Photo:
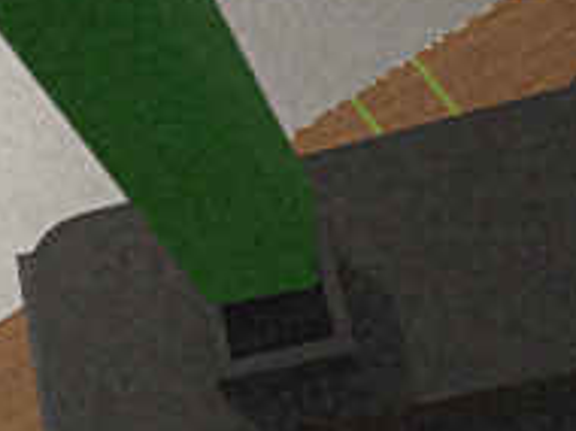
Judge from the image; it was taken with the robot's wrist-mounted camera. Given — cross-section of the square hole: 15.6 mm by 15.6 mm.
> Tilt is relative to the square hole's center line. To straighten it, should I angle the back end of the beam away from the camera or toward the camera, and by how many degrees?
Toward the camera, 9 degrees

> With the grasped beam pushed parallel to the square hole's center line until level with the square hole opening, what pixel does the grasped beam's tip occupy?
(275, 313)

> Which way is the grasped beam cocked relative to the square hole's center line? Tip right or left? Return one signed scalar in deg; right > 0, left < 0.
11

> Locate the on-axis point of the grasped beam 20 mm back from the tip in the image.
(209, 166)

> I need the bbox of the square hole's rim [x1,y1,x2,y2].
[212, 242, 335, 361]

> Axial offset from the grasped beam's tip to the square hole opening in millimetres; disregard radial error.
26.0 mm

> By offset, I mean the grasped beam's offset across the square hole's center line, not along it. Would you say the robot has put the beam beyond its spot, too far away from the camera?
No

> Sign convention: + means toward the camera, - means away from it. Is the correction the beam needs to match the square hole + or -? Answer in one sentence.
The correction is -.

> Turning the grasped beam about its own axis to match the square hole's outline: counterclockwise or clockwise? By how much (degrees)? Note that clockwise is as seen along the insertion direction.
9° counterclockwise

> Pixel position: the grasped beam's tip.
(260, 245)

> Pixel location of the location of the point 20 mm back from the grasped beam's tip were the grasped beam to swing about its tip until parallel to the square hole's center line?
(245, 178)

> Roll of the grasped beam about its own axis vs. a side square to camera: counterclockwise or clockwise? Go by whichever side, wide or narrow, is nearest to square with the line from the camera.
Clockwise
